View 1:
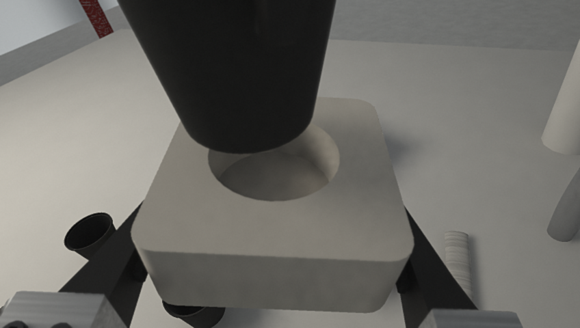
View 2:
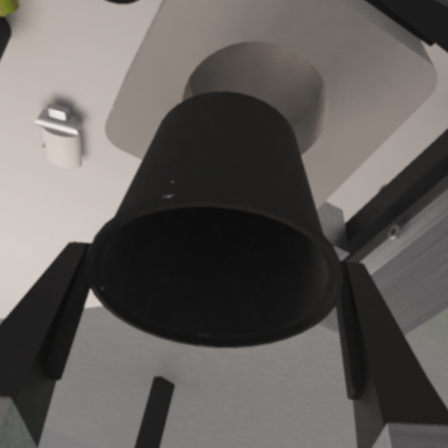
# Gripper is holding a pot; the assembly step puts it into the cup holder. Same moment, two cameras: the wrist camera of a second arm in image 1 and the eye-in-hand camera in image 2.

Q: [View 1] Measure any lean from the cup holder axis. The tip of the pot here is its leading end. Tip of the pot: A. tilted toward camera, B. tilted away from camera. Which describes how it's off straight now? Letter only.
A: B

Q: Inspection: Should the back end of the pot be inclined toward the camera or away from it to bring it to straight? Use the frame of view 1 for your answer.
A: The back end should be inclined 2° away from the camera.

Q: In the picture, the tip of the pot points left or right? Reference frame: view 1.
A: right

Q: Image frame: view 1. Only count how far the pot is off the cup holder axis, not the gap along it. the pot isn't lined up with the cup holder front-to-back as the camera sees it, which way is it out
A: back, away from the camera

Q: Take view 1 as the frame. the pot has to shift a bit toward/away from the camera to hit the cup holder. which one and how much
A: toward, 4 mm

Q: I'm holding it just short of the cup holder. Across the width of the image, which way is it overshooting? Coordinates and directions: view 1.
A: To the left.
